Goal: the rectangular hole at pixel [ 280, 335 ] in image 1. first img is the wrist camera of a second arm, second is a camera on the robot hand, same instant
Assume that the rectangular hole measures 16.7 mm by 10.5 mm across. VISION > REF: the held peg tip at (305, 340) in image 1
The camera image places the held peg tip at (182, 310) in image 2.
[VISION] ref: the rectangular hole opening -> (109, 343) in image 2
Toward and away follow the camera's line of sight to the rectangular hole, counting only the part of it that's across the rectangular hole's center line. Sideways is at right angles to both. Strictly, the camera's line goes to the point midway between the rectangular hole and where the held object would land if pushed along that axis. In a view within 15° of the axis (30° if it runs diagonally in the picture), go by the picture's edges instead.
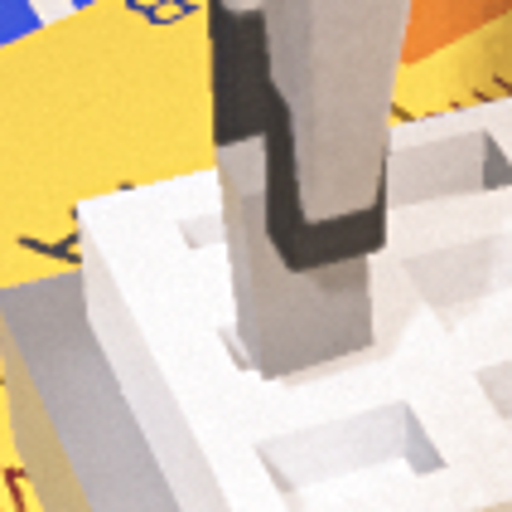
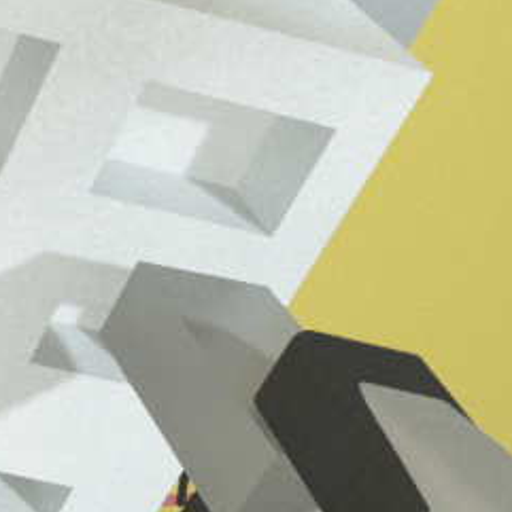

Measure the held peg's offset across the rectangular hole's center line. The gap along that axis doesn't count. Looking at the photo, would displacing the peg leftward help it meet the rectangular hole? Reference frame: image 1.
Yes
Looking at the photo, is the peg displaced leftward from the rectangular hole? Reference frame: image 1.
No
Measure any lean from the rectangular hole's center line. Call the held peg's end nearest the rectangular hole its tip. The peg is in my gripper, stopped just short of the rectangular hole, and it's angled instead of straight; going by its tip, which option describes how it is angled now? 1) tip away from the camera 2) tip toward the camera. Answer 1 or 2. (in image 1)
1
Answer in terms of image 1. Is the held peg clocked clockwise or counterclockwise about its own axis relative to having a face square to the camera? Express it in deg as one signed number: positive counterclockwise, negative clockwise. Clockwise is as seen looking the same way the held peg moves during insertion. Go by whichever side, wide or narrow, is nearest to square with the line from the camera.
18
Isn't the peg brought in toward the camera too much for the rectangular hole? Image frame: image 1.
Yes
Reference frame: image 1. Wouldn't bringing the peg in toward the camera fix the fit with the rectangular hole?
No
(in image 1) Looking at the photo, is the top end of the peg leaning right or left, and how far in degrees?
Left, 3°
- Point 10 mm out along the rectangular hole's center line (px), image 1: (279, 283)
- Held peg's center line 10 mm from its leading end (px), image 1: (300, 288)
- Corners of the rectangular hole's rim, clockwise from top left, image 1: (213, 327), (320, 298), (348, 343), (239, 373)
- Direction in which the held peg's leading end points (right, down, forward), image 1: [0.00, 0.69, 0.72]
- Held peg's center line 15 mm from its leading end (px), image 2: (240, 389)
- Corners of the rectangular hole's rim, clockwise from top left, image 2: (64, 294), (191, 323), (151, 390), (28, 362)
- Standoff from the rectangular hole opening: 9.0 mm
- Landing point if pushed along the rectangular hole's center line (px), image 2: (156, 268)
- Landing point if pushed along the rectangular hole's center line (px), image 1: (306, 387)
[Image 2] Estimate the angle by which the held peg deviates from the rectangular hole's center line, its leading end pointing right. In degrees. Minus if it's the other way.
-3
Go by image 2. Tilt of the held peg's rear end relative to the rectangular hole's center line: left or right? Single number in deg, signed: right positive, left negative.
3
